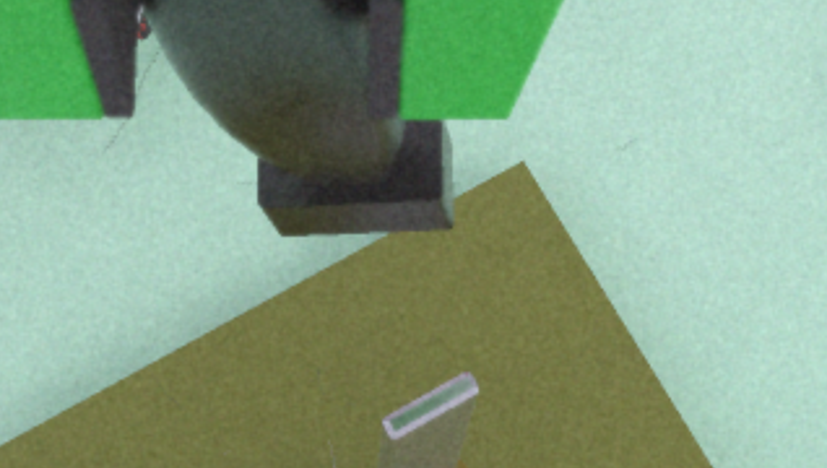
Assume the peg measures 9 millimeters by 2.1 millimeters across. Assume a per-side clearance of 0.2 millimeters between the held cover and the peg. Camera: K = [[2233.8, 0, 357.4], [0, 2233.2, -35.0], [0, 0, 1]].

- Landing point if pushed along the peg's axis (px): [363, 227]
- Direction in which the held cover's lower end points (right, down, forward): [0.12, 0.33, 0.94]
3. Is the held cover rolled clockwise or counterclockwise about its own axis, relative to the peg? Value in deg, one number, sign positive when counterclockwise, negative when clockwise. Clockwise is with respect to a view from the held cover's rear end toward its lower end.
-29
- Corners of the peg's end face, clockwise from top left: [388, 421], [467, 376], [473, 387], [394, 431]
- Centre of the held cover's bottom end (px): [365, 187]
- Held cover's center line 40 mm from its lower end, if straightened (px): [374, 15]
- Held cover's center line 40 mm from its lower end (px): [295, 47]
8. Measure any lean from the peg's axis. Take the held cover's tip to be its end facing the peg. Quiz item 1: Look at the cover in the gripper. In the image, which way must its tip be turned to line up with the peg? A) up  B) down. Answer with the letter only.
B
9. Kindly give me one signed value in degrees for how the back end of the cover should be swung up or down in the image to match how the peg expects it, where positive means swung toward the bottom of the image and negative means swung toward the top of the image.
-3°
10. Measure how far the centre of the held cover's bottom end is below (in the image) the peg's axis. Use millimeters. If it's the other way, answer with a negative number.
-16
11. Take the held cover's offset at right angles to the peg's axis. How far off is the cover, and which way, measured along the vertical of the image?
16 mm toward the top
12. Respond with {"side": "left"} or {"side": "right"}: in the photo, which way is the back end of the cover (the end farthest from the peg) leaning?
{"side": "left"}
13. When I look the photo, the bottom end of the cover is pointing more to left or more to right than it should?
right
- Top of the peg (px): [431, 404]
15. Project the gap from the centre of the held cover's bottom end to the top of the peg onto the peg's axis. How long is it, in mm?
Unclear when looking along the axis: roughly 8 to 29 mm. A look from the side would help.
